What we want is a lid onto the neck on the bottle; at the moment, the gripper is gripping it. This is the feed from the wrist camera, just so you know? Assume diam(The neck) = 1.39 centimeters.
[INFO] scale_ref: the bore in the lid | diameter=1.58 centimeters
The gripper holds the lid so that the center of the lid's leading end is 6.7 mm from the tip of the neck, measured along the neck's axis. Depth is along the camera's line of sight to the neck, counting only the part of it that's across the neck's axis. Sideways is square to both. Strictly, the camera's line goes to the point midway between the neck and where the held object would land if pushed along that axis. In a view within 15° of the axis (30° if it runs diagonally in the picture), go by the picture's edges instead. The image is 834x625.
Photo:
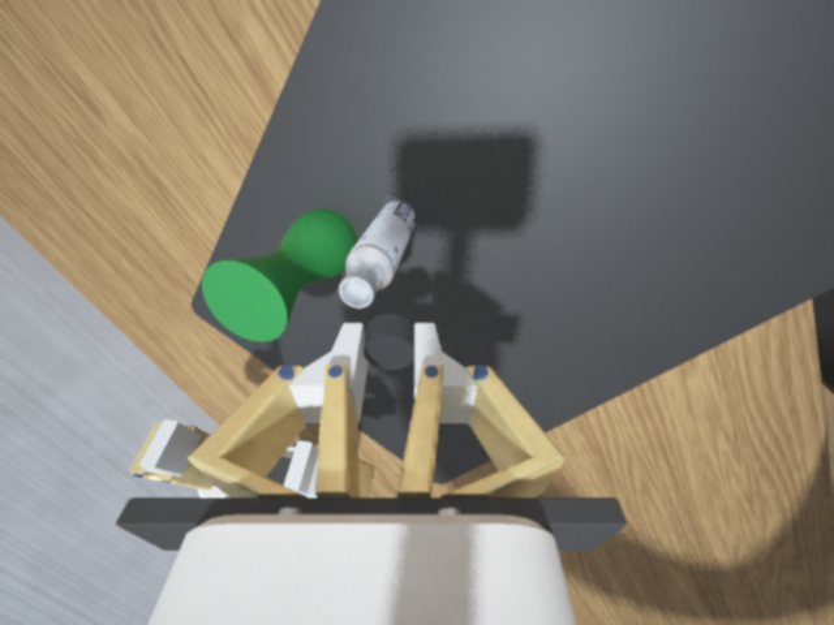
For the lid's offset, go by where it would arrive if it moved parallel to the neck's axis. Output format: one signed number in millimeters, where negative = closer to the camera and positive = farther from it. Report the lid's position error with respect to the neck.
5.1

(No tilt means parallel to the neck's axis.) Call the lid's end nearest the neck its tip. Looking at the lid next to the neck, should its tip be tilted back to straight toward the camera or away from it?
Its tip should be tilted back away from the camera.

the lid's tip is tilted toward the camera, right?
yes

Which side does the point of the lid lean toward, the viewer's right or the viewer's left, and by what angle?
The viewer's left, 10°

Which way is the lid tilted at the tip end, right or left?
Left

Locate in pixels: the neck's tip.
[355, 293]

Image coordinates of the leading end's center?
[391, 330]

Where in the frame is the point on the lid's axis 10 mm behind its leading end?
[389, 350]

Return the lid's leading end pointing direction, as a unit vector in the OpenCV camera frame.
[0.00, -0.68, 0.73]

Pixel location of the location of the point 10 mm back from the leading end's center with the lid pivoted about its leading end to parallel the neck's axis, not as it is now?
[385, 346]

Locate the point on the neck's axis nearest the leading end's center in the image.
[351, 302]
